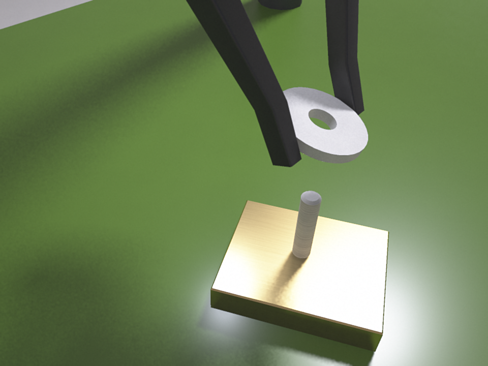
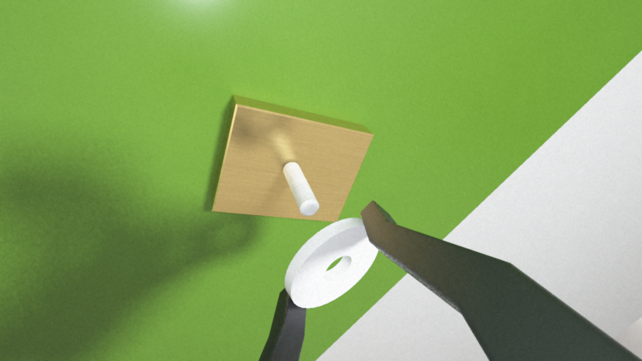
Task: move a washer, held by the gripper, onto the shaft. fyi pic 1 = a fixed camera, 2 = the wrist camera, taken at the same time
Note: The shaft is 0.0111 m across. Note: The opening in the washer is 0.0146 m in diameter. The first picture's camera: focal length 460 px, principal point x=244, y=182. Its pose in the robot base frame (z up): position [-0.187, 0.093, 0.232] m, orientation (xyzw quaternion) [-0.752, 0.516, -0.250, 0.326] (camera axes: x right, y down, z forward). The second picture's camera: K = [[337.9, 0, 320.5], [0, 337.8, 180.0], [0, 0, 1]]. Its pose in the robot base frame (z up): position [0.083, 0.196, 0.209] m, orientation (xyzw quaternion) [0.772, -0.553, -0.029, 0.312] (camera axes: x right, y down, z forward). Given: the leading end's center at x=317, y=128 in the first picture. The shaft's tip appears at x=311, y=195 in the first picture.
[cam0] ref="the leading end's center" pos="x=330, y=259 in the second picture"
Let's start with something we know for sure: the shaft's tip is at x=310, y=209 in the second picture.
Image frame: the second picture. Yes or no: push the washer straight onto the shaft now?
No. Swing the washer's rear end 13° left and 11° toward the camera, pivoting on its leading end. Move the washer 1 mm right and 4 mm away from the camera. Then push it straight on.
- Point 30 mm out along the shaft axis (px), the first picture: x=320, y=151
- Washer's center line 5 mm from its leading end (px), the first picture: x=322, y=120
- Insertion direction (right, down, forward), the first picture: [-0.04, 0.75, 0.66]
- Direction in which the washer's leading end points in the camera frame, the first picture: [-0.31, 0.65, 0.69]
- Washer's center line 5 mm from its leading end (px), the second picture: x=337, y=267
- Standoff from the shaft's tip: 42 mm
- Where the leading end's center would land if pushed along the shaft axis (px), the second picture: x=306, y=205
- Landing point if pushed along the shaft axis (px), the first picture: x=306, y=192
